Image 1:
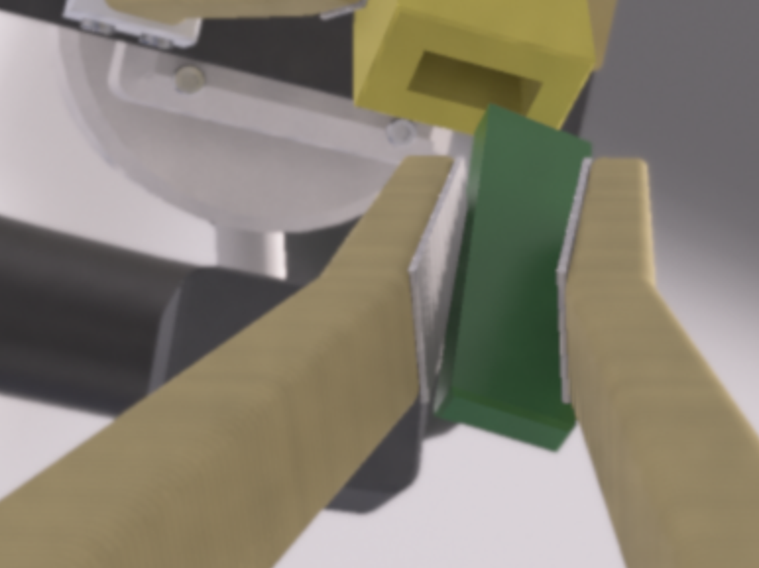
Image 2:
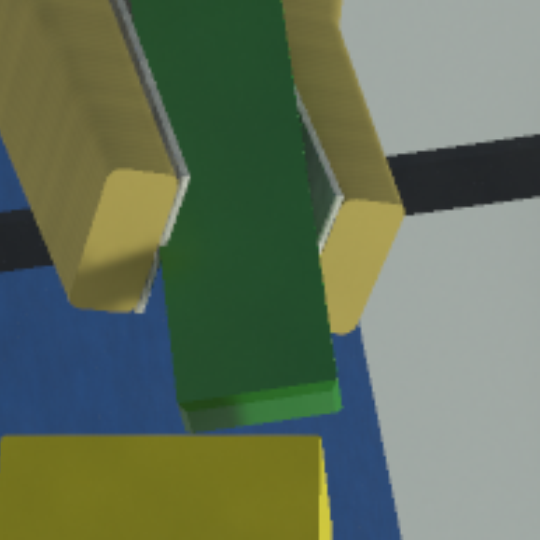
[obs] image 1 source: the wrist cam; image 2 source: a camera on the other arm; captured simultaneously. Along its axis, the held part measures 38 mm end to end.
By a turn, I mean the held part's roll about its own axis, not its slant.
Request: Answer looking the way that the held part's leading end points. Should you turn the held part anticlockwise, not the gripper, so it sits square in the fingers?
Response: yes
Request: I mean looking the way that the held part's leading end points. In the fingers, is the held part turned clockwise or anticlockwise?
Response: clockwise
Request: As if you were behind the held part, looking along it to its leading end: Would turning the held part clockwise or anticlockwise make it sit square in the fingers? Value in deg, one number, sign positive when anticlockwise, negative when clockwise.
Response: 28
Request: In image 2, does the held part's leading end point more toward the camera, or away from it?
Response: toward
